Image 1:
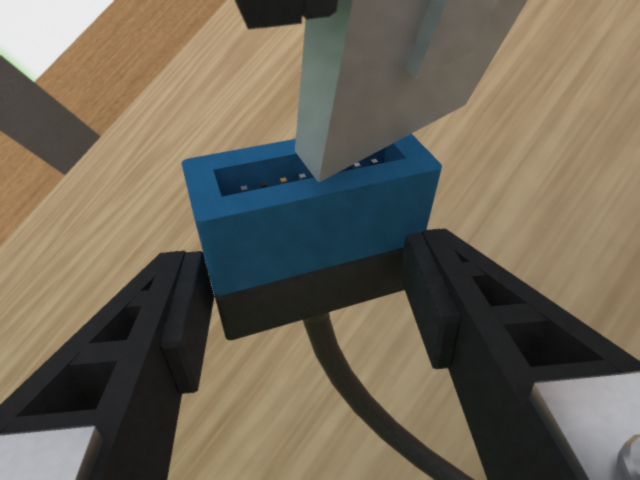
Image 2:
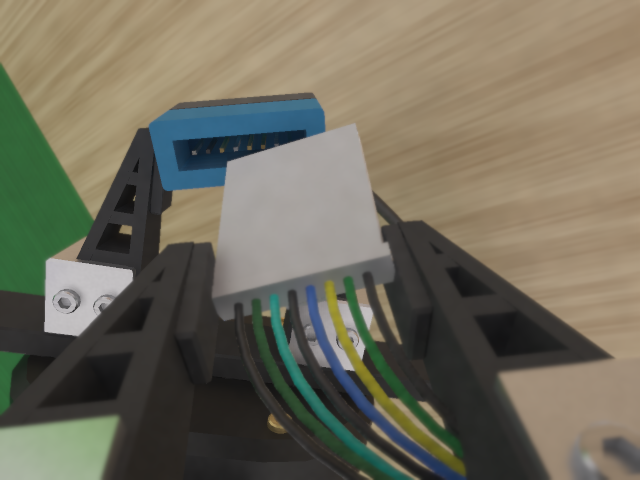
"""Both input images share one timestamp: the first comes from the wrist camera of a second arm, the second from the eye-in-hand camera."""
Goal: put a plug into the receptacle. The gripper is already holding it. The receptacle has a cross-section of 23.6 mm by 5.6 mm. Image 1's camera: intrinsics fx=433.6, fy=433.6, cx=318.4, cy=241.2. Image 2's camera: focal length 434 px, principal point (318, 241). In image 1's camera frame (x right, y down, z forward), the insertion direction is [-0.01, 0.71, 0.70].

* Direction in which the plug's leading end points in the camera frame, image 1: [-0.10, 0.40, 0.91]
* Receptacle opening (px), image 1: (311, 163)
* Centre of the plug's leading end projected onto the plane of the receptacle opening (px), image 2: (293, 148)
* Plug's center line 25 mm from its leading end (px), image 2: (299, 264)
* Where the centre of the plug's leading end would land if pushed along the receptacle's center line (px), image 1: (380, 151)
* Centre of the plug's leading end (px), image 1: (383, 128)

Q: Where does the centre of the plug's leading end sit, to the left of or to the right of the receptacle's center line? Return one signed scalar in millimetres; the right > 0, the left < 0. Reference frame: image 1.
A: +8.7

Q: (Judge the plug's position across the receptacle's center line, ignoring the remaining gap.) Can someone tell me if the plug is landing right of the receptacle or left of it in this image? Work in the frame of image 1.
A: It's landing right of it.
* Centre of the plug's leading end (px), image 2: (294, 153)
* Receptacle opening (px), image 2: (241, 150)

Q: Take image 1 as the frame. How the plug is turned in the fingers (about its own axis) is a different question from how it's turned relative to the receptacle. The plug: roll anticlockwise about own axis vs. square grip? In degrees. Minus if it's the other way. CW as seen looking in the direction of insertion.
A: +15.7

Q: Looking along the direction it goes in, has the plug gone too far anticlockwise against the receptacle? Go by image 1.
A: Yes
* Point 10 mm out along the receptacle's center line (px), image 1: (311, 86)

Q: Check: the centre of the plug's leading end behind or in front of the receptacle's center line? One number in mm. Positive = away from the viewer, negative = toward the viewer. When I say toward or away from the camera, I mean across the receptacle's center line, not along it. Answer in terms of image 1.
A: +3.5
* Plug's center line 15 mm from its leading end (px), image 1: (422, 24)

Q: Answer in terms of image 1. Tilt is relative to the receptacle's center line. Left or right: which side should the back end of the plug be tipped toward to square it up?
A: Left

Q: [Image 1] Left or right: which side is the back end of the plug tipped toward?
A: Right
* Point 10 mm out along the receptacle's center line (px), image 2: (237, 165)
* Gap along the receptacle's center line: 3.4 mm
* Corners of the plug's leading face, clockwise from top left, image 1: (294, 152), (440, 80), (464, 106), (318, 184)

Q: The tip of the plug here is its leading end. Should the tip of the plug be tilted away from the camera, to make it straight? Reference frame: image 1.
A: No
